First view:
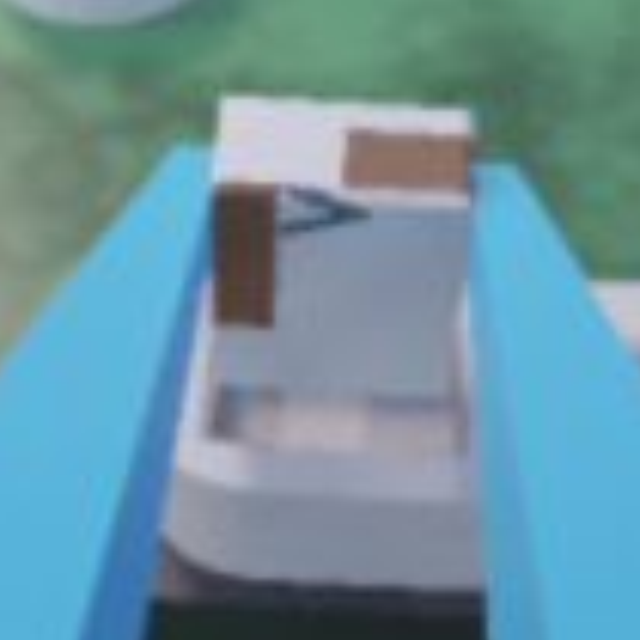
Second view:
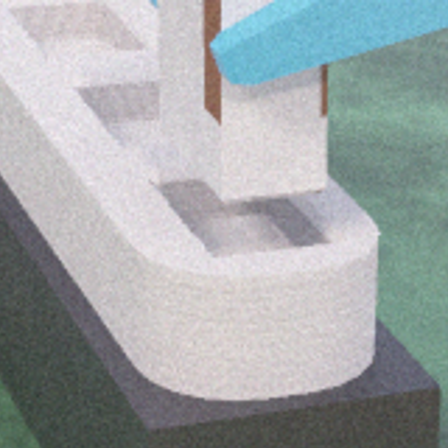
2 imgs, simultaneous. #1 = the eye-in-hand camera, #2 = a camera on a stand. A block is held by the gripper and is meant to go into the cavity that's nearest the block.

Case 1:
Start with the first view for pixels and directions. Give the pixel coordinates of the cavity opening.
(338, 386)

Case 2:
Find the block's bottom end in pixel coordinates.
(332, 348)

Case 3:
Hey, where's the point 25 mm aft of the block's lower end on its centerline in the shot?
(344, 160)

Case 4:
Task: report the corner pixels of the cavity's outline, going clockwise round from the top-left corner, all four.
(222, 325), (459, 338), (460, 449), (209, 435)

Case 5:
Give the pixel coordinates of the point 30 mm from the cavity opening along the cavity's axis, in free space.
(351, 166)

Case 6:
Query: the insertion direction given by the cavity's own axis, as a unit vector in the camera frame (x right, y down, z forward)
[-0.03, 0.83, 0.55]

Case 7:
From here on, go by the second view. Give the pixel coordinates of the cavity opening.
(242, 206)

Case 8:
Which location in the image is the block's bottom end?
(240, 166)

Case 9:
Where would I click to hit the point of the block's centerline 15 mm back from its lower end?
(240, 38)

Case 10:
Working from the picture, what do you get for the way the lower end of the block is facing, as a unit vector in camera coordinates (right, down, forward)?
[-0.07, 0.83, 0.56]

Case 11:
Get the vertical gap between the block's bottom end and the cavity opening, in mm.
5.2 mm

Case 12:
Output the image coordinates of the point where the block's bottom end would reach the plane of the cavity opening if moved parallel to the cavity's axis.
(240, 208)

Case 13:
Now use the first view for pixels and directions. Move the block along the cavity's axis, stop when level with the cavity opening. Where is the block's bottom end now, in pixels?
(330, 382)

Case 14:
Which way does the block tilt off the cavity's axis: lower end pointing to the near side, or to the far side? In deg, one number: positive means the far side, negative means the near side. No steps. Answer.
0

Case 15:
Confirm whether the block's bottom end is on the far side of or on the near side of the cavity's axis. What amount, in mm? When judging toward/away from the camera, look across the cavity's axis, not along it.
Far side, 0.5 mm
